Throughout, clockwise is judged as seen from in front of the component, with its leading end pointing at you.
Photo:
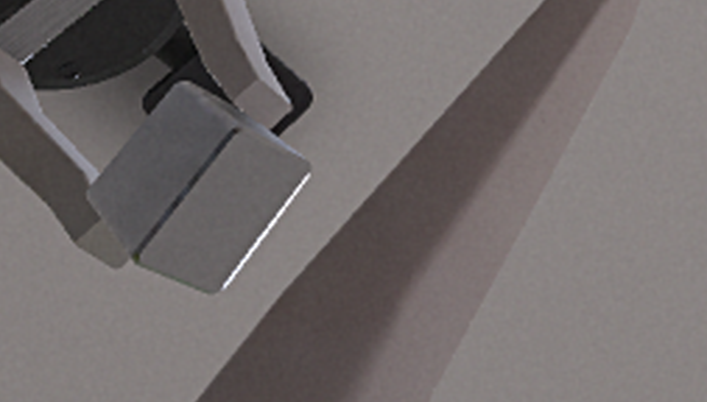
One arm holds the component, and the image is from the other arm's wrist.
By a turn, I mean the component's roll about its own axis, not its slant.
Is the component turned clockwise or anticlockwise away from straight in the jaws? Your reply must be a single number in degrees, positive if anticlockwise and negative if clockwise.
9
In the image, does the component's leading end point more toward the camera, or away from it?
toward
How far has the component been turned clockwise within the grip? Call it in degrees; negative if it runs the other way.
-9
